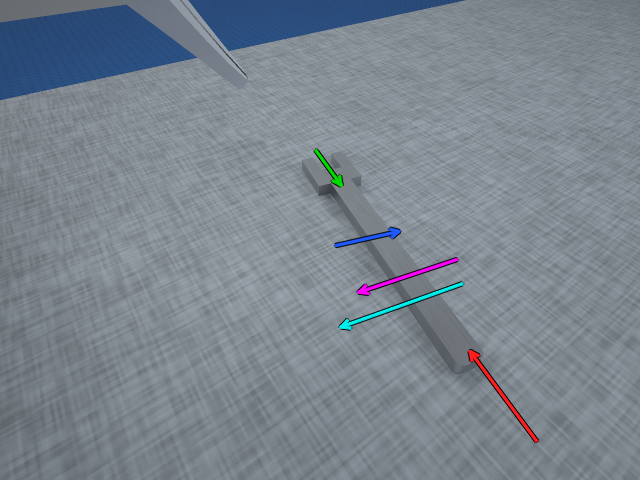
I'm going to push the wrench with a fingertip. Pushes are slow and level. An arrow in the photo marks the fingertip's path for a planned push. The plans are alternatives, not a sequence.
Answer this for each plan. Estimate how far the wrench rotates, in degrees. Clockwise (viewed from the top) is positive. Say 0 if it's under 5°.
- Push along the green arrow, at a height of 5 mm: 0
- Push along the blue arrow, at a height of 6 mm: -13
